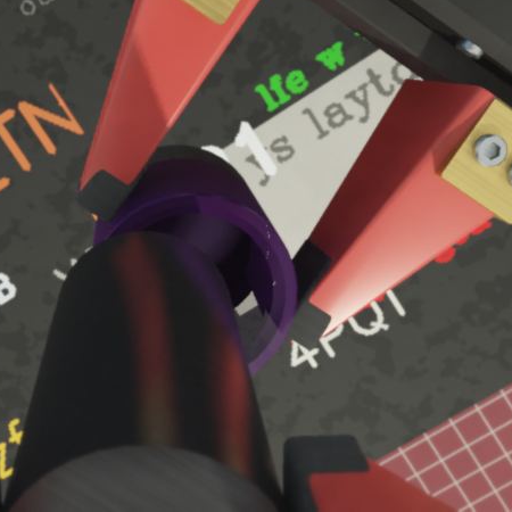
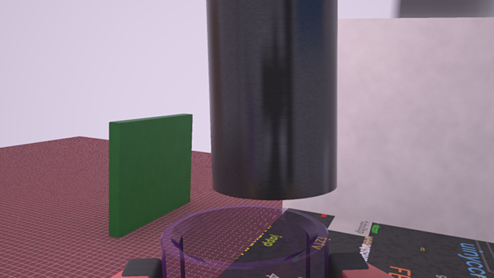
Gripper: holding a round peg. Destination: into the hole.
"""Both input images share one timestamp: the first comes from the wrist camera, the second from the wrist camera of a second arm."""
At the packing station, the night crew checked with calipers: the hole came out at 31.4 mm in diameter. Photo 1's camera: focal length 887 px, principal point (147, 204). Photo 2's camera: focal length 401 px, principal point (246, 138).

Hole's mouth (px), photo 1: (192, 296)
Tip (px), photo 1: (144, 314)
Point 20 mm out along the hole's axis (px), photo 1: (200, 336)
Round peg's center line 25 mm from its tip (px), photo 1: (144, 377)
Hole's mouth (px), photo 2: (244, 229)
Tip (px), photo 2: (274, 183)
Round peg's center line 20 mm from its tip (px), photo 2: (272, 103)
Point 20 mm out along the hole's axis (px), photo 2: (242, 148)
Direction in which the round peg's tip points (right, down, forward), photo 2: [0.02, 0.99, 0.11]
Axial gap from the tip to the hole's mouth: 10 mm
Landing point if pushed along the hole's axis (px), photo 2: (274, 221)
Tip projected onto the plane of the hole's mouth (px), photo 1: (143, 296)
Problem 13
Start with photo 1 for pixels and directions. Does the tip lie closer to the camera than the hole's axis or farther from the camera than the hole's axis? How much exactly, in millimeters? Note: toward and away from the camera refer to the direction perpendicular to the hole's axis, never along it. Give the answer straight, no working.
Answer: 1 mm closer
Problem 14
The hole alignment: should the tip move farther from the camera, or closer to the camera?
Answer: Farther
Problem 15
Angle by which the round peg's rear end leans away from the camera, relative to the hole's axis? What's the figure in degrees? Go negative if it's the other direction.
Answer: +1
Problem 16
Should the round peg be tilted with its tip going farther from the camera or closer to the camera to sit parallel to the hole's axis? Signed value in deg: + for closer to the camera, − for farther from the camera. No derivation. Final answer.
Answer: -1
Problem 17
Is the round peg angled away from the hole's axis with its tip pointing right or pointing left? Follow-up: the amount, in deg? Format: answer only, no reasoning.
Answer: 1 degree right
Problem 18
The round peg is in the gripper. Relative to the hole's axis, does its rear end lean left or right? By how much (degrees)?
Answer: 1 degree left
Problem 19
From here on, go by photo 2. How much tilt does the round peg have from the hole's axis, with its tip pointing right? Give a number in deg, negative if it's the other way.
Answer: 0
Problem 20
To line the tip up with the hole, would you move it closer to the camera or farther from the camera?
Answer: Closer
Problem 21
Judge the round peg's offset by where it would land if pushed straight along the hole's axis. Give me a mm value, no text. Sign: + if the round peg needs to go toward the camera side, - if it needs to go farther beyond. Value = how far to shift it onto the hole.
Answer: 5
